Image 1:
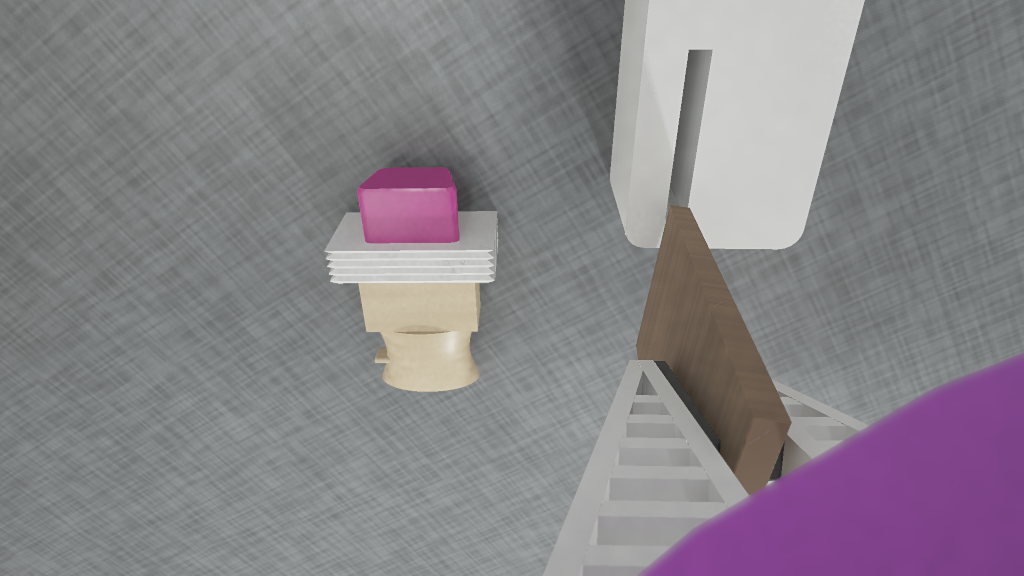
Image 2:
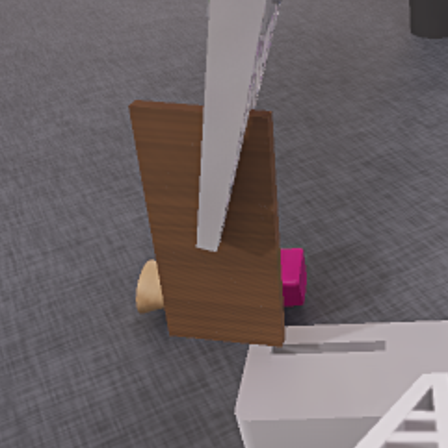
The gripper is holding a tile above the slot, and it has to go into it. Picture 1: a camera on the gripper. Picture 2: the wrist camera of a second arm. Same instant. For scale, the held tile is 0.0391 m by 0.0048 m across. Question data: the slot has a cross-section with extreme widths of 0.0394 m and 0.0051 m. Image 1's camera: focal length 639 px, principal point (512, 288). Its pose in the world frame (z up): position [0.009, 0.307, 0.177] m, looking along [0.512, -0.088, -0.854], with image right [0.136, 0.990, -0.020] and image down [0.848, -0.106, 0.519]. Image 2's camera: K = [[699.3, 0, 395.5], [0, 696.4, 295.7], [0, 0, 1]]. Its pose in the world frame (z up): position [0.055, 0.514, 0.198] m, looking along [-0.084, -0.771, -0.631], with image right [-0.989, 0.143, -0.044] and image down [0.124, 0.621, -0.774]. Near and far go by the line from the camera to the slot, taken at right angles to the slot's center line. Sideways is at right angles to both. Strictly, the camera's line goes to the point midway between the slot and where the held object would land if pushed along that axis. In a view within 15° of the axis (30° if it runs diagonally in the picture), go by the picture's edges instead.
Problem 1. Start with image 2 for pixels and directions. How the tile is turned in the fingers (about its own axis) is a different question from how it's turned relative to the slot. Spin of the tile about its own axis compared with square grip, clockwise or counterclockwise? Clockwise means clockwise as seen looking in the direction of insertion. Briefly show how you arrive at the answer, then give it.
Across its tip, its midline runs from (172, 331) to (283, 343)
Square in the fingers, that would run from (170, 335) to (285, 339)
So it's rolled about 7° clockwise
Answer: clockwise

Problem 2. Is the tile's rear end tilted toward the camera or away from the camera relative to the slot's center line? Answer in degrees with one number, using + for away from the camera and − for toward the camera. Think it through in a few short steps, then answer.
Tip at (227, 337)
50 mm back along its center line: (212, 207)
If it were straight, that would be at (194, 214)
The difference has a component of 4.2 px away from the camera
At about 1.7 px/mm, that's 4.2 / 1.7 = 2.5 mm
Its rear end leans asin(2.5 / 50) = 3° that way, so its tip points toward the camera
Answer: 3

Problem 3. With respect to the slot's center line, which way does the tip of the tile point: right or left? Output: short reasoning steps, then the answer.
Tip at (227, 337)
50 mm back along its center line: (212, 207)
If it were straight, that would be at (194, 214)
The difference has a component of 18.0 px right
At about 3.44 px/mm, that's 18.0 / 3.44 = 5.2 mm
Its rear end leans asin(5.2 / 50) = 6° that way, so its tip points left
Answer: left

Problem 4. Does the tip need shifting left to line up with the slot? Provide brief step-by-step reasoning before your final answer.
Tip at (227, 337), slot at (328, 347)
Gap along the axis ≈ 4.2 mm
Pushed straight in, it lands at (230, 346)
Its miss has a component of 96.2 px left
Scale that way ≈ 2.95 px/mm
Offset = 96.2 / 2.95 = 32.6 mm
Answer: no

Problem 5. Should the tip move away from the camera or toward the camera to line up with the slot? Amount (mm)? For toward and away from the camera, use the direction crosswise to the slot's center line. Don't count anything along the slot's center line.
toward, 11.2 mm

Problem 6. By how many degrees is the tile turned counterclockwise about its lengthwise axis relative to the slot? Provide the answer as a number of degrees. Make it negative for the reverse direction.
-6

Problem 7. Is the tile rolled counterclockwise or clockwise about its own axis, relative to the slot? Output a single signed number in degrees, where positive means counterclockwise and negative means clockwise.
-6
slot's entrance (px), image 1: (687, 140)
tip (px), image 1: (661, 279)
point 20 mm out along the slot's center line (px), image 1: (708, 172)
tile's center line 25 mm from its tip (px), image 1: (674, 329)
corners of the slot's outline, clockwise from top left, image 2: (272, 344), (386, 340), (386, 350), (270, 354)
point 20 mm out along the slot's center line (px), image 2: (322, 303)
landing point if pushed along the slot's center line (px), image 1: (658, 271)

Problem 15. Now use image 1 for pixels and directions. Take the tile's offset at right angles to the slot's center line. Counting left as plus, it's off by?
19.0 mm

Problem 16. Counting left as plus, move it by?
-19.0 mm
